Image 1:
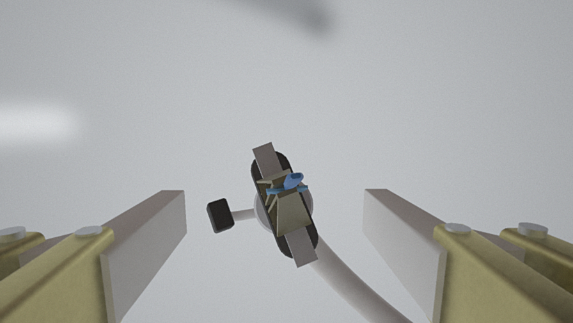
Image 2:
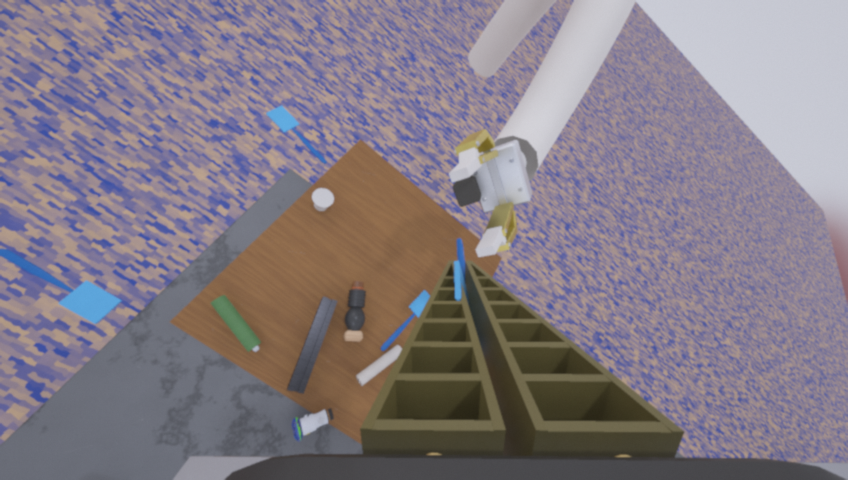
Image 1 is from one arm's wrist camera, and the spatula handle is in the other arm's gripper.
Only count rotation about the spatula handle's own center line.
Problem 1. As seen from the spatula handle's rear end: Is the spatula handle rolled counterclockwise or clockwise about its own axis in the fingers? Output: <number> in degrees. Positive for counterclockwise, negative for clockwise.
16
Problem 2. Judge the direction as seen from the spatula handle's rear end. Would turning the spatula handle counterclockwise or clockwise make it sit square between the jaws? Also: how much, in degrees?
Clockwise, 16°
